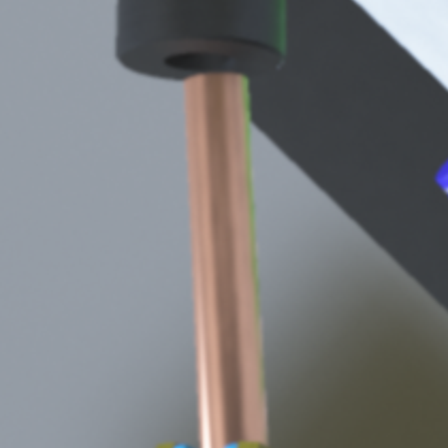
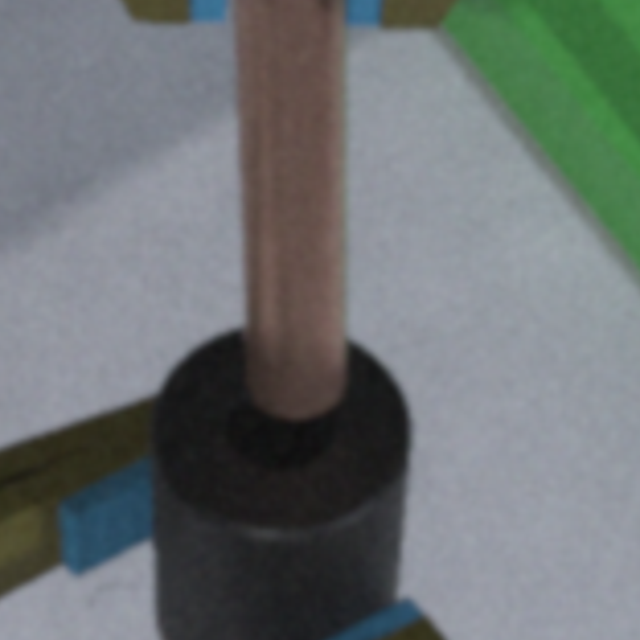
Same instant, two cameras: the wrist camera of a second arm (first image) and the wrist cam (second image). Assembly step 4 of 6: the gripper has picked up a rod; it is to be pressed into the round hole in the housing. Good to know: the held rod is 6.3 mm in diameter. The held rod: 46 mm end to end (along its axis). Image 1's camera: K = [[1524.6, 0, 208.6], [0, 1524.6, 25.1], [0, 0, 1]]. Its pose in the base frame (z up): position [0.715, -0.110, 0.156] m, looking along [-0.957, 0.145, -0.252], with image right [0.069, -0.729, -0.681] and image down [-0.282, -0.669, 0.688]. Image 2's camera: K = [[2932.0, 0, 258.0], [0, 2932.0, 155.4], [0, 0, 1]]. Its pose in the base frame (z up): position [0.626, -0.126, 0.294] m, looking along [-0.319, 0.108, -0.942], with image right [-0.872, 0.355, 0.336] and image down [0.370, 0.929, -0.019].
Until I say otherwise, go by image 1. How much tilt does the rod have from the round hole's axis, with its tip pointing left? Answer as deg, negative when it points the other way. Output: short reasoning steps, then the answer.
Tip at [215, 81]
30 mm back along its center line: [231, 394]
If it were straight, that would be at [211, 394]
The difference has a component of 20.6 px right
At about 10.76 px/mm, that's 20.6 / 10.76 = 1.9 mm
Its tail end leans asin(1.9 / 30) = 4° that way, so its tip points left
=> 4
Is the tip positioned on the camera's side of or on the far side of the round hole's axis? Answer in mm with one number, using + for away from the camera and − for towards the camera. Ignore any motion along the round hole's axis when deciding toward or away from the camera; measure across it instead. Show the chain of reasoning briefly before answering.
Image 1: tip at [215, 81], round hole at [199, 61]
Image 2: tip at [296, 378], round hole at [281, 423]
Let g be the gap along the axis, d the offset away from image 1's camera, and s the offset to the right in image 1
s ≈ 1.6 mm
In image 1 it looks 1.9 mm out along the axis: 0.97 g + 0.26 d = 1.9
In image 2 it looks 0.9 mm across the axis (right is positive): 0.82 d - 0.57 s = 0.9
Solving: g = 1.4 mm, d = 2.2 mm
=> 2.2
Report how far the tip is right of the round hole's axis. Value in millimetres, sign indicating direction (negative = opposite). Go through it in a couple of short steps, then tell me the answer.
Tip at [215, 81], round hole at [199, 61]
Gap along the axis ≈ 1.4 mm
Pushed straight in, it lands at [215, 67]
Its miss has a component of 15.9 px right
Scale that way ≈ 10.2 px/mm
Offset = 15.9 / 10.2 = 1.6 mm
=> 1.6
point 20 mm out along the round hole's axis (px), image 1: [196, 268]
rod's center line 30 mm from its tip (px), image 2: [290, 40]
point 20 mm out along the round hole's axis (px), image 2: [286, 226]
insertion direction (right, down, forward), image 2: [-0.01, 0.64, 0.77]
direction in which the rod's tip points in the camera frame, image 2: [0.02, 0.68, 0.73]
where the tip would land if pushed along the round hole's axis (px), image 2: [295, 391]
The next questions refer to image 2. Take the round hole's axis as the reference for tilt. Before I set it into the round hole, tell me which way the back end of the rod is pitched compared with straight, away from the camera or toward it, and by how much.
Away from the camera by 3°
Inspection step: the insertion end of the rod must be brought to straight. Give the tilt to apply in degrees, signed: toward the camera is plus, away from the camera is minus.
-3°
